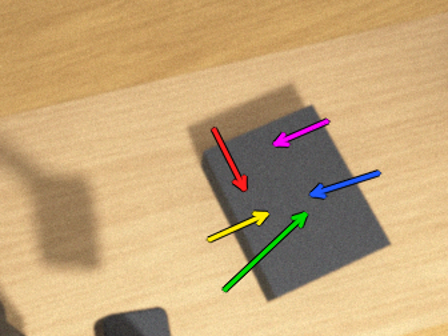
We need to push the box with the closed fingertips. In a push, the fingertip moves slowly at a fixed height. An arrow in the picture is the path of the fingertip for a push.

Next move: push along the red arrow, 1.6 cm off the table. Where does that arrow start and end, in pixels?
From (214, 129) to (244, 188)

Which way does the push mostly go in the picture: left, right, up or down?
down

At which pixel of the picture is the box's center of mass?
(289, 203)

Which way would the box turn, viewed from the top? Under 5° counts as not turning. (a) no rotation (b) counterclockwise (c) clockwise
b
